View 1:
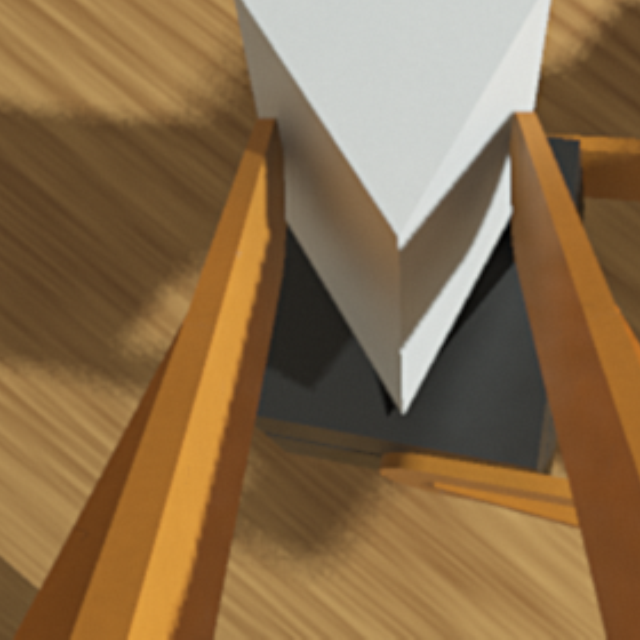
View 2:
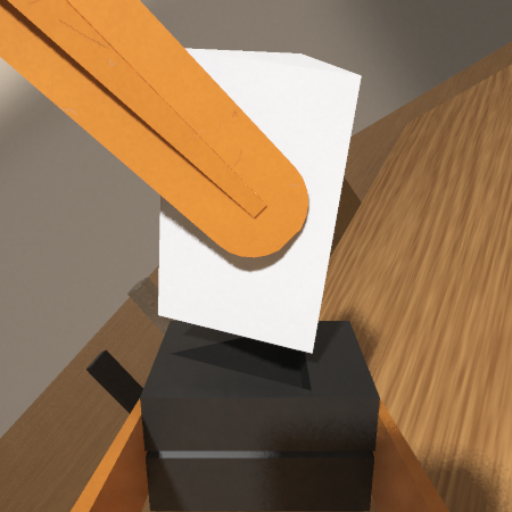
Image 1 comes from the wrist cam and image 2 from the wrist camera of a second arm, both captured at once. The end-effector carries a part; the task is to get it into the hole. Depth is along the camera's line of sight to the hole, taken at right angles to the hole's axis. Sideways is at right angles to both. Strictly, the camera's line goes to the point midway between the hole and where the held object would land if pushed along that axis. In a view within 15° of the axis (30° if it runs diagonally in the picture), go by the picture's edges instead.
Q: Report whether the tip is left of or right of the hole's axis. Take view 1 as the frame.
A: left
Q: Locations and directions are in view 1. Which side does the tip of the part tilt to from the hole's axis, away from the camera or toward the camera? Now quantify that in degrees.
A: toward, 1 degree
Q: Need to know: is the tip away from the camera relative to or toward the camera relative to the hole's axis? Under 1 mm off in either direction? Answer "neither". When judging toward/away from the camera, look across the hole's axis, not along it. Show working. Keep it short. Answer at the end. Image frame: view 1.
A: View 1: tip at (399, 266), hole at (416, 270)
View 2: tip at (247, 313), hole at (259, 353)
Let g be the gap along the axis, d the offset away from view 1's camera, and s the offset to the right in view 1
s ≈ -1.8 mm
In view 1 it looks 1.4 mm out along the axis: 0.35 g + 0.94 d + 0.01 s = 1.4
In view 2 it looks 8.7 mm out along the axis: 0.91 g + 0.24 d - 0.34 s = 8.7
Solving: g = 9.4 mm, d = -2.0 mm
Answer: toward
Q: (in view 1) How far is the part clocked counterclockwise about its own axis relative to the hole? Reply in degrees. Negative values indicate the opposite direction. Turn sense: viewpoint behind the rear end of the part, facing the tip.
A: 13
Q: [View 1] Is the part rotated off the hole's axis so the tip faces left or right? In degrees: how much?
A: left, 9 degrees
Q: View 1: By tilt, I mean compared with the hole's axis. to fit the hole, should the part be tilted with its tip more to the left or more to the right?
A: right
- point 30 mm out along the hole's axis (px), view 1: (379, 188)
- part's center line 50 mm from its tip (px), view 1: (394, 59)
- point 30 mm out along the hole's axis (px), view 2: (259, 220)
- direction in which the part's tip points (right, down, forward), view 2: [-0.10, 0.86, 0.49]
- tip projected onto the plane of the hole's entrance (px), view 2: (248, 352)
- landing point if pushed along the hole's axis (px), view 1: (409, 288)
